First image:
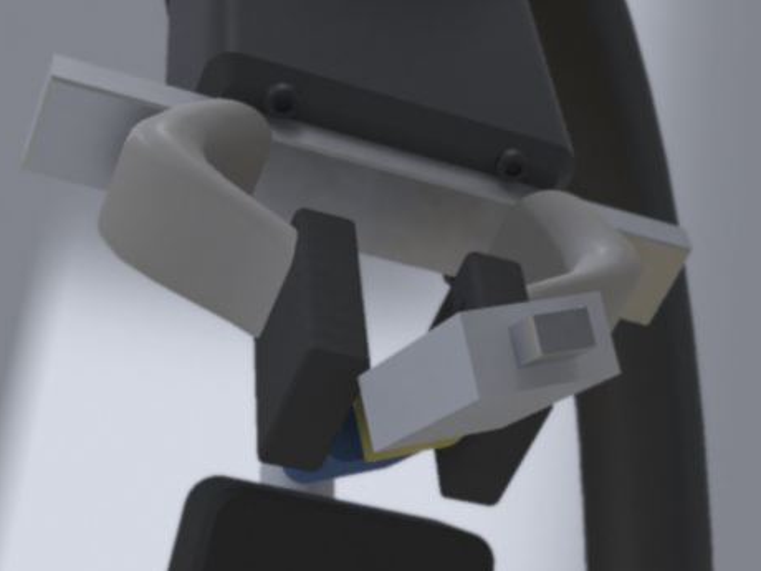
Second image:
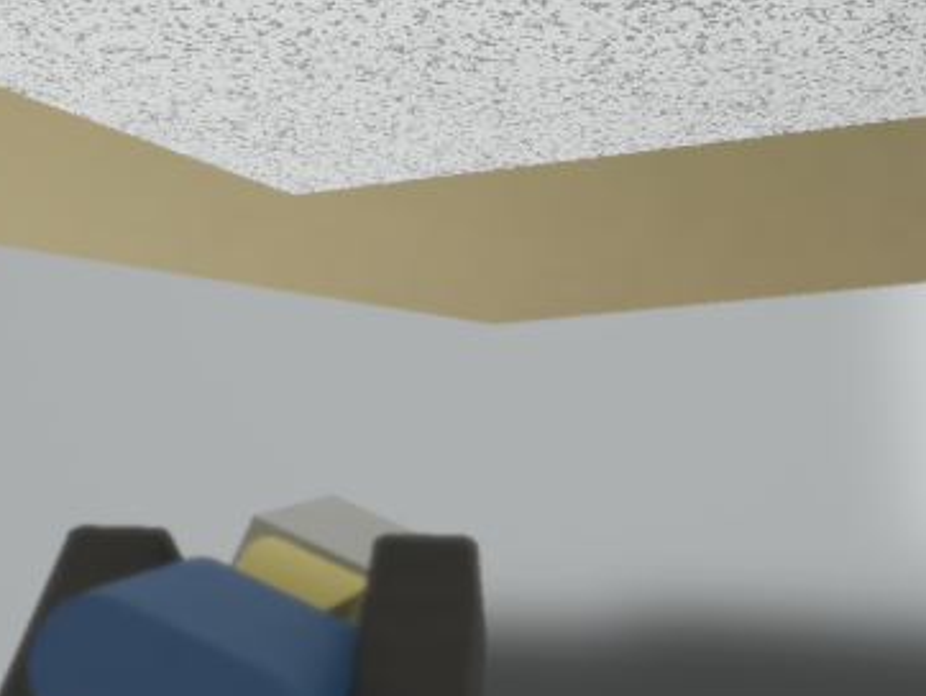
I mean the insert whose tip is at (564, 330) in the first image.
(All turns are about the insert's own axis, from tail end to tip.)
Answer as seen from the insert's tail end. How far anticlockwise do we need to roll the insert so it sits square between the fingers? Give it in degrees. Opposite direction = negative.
21
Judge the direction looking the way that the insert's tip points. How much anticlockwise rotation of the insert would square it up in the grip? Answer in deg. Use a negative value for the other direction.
21
